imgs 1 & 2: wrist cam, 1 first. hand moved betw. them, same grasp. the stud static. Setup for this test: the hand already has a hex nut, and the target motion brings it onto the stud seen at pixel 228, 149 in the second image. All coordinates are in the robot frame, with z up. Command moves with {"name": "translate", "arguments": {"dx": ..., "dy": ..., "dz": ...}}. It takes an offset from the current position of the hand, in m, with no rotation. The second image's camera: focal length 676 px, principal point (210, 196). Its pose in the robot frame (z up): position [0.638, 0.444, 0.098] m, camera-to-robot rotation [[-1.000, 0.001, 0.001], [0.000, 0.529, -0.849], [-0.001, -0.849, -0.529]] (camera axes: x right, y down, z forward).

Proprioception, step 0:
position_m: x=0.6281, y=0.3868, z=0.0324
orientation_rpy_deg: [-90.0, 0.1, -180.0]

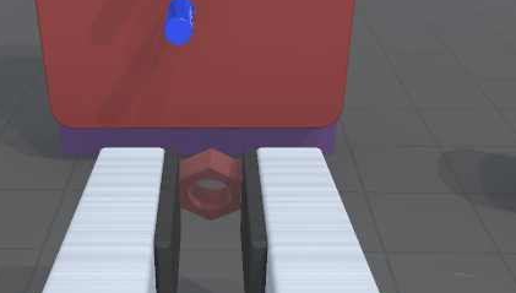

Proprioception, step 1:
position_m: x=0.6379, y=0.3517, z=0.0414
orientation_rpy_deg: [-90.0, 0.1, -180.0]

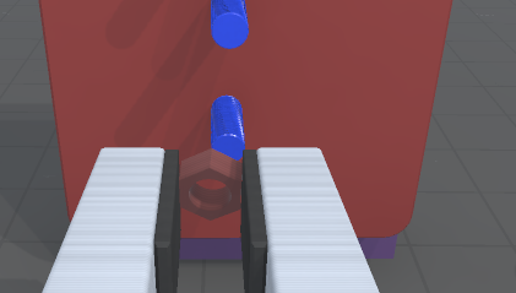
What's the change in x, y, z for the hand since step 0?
x=0.0098, y=-0.0351, z=0.0090

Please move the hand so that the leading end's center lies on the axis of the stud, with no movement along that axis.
{"name": "translate", "arguments": {"dx": -0.0028, "dy": 0.0000, "dz": 0.0003}}
